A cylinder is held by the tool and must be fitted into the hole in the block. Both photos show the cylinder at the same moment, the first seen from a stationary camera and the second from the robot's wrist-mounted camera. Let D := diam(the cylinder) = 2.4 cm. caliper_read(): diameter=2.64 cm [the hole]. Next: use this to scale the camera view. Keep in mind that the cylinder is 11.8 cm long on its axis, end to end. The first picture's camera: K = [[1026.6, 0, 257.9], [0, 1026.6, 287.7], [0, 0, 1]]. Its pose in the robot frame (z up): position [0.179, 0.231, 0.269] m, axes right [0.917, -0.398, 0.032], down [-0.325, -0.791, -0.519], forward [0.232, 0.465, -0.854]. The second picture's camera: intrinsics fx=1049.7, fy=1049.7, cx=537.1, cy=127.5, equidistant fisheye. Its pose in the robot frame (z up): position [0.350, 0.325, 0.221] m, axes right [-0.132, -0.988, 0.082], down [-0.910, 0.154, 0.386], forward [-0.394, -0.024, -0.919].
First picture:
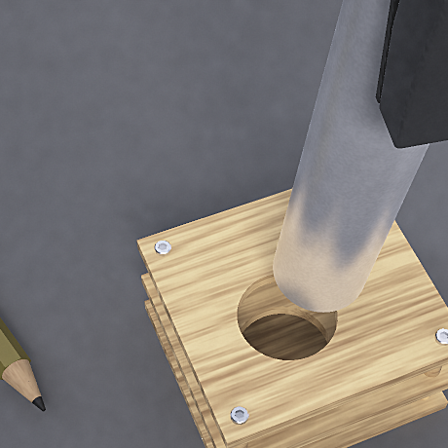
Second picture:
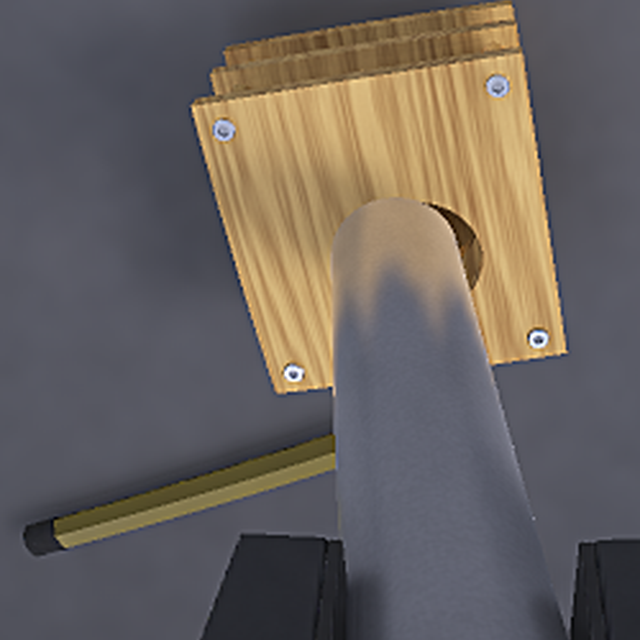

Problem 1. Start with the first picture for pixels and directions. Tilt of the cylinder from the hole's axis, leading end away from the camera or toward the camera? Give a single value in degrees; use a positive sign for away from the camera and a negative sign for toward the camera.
+4
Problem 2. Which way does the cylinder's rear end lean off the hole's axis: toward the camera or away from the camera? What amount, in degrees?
Toward, 4°
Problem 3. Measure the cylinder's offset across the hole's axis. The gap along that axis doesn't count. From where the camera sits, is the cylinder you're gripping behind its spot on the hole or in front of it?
Behind
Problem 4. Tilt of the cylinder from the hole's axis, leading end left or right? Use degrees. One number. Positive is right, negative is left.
-5
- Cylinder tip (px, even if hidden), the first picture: [318, 273]
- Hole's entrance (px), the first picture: [287, 315]
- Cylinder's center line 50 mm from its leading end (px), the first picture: [357, 165]
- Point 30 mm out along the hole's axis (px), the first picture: [294, 252]
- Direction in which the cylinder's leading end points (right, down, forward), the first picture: [-0.11, 0.44, 0.89]
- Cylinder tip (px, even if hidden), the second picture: [393, 251]
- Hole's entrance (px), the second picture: [417, 260]
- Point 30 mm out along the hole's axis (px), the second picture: [414, 344]
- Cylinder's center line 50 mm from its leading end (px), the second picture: [415, 399]
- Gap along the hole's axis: 11.5 mm
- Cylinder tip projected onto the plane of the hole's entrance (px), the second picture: [396, 223]
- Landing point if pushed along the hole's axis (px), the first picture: [314, 296]
